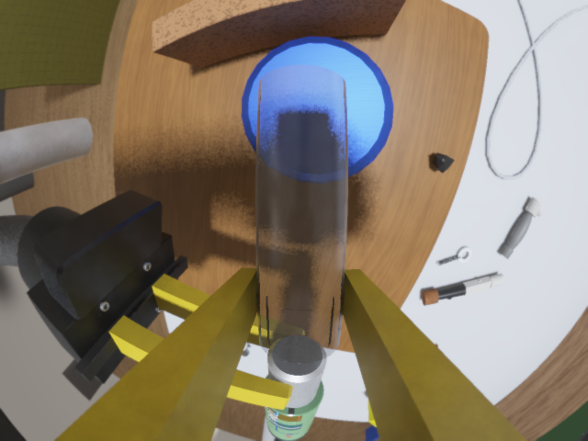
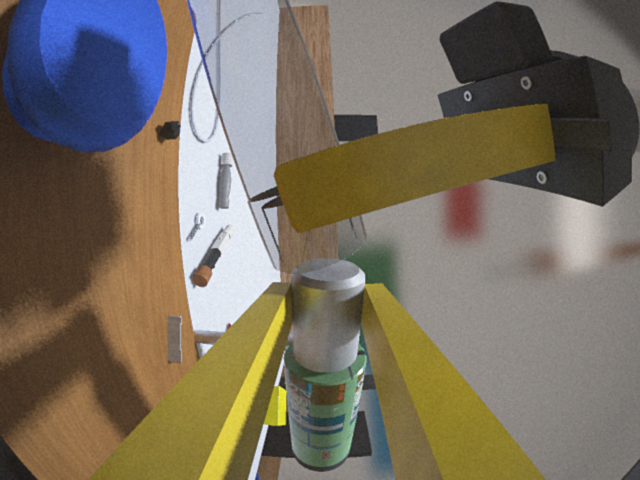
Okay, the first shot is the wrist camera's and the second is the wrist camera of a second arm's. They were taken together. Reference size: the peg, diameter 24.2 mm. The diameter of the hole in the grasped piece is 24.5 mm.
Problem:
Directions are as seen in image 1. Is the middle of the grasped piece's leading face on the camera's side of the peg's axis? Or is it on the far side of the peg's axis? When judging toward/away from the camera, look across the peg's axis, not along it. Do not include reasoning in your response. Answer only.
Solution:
far side
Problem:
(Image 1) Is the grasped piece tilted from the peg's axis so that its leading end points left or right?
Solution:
right
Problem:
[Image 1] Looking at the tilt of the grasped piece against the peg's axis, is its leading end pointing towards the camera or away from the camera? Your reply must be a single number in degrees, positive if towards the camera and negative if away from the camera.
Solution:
18.8
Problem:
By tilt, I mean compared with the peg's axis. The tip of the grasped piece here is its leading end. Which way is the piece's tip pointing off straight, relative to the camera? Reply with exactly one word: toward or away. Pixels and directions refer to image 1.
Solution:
toward
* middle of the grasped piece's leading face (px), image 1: [299, 338]
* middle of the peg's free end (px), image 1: [297, 354]
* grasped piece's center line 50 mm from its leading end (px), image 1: [301, 208]
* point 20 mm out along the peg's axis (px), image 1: [301, 324]
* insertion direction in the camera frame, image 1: [-0.05, 0.90, 0.43]
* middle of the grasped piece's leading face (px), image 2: [318, 247]
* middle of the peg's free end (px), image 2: [328, 268]
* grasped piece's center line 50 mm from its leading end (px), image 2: [266, 92]
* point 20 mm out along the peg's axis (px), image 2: [330, 206]
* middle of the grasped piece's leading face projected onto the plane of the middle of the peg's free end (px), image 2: [318, 268]
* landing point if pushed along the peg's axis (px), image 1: [298, 348]
